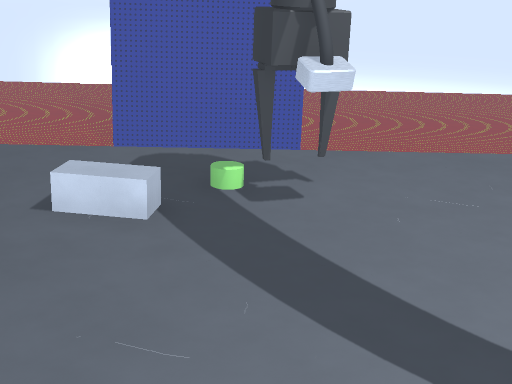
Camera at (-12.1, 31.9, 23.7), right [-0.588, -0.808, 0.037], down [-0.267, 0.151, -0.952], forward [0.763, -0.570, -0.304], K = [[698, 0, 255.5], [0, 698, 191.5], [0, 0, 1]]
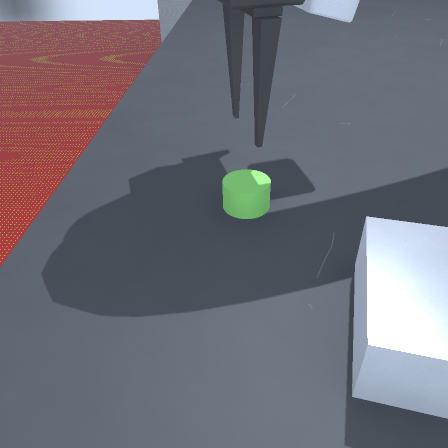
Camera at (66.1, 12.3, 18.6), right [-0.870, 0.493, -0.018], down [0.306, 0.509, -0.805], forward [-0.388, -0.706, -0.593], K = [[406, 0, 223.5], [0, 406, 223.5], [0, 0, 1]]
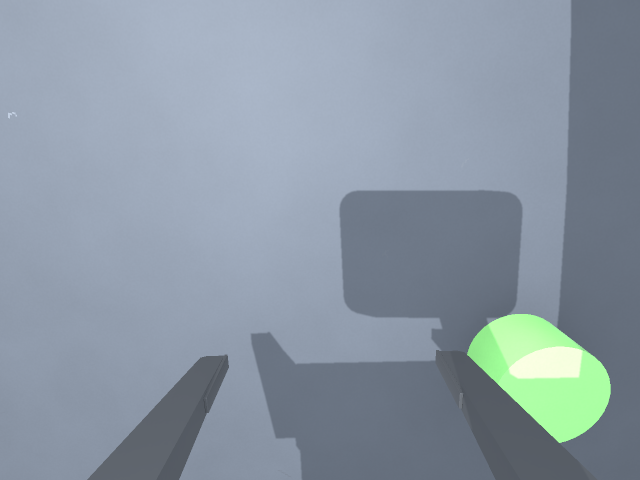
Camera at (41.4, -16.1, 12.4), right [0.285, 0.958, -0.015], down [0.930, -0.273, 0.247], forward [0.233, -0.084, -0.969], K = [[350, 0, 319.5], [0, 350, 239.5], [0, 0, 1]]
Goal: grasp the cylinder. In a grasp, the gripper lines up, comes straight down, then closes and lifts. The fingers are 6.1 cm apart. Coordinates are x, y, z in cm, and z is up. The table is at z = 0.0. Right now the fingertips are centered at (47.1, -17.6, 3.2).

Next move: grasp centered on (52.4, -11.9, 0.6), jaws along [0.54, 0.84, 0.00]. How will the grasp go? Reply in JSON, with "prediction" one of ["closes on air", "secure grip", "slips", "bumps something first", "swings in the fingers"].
{"prediction": "slips"}
